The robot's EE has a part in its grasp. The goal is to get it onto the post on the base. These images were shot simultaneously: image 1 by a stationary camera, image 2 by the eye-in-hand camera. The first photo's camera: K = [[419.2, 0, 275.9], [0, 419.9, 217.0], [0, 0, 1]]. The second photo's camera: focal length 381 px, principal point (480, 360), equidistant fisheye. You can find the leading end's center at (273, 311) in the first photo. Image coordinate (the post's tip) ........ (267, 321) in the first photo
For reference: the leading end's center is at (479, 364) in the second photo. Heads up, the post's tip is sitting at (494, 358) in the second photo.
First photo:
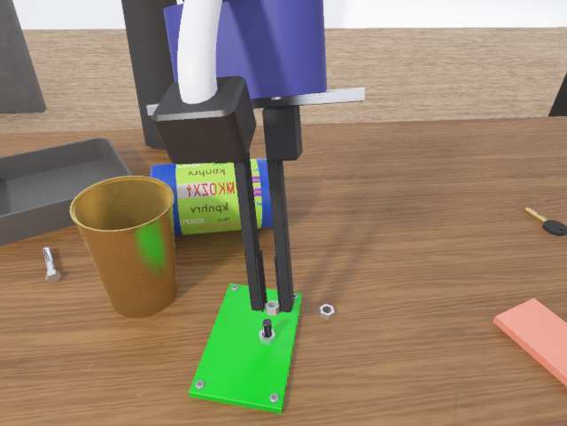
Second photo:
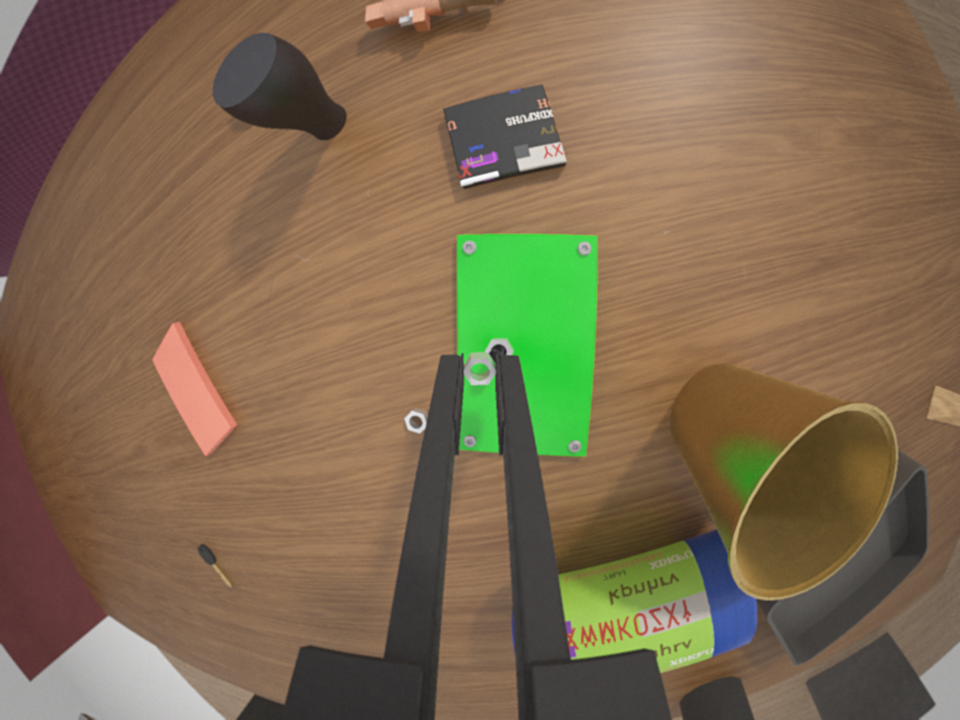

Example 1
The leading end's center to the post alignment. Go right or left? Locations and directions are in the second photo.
Right
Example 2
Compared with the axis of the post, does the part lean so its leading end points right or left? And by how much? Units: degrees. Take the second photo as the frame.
Left, 9 degrees
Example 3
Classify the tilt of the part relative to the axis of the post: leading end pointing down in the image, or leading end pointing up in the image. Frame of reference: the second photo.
Up
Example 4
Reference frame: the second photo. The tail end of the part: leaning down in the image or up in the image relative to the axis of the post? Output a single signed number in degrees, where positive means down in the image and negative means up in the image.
+15
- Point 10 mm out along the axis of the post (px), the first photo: (267, 311)
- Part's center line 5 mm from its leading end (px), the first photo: (272, 304)
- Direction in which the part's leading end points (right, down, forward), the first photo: [0.09, 0.94, 0.33]
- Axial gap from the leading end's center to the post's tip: 10.0 mm
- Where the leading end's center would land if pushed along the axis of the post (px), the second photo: (484, 359)
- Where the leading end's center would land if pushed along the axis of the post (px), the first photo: (273, 321)
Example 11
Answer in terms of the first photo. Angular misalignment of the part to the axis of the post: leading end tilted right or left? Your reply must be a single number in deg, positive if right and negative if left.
+6
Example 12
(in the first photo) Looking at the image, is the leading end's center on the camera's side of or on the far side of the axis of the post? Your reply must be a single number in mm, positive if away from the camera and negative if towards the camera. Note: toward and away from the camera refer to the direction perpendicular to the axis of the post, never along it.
-0.1
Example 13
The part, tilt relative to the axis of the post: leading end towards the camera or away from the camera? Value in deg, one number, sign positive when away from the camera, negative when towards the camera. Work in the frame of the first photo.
-17
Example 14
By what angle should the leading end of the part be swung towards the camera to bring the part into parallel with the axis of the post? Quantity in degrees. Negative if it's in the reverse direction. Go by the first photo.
-17
